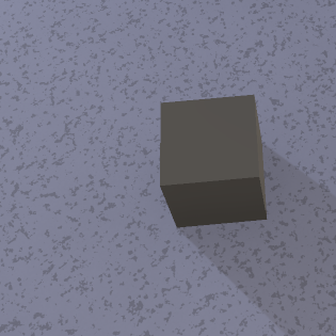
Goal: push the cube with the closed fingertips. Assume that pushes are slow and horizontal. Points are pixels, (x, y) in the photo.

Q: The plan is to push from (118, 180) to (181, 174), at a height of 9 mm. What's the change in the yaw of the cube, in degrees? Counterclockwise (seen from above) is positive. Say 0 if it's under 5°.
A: 0
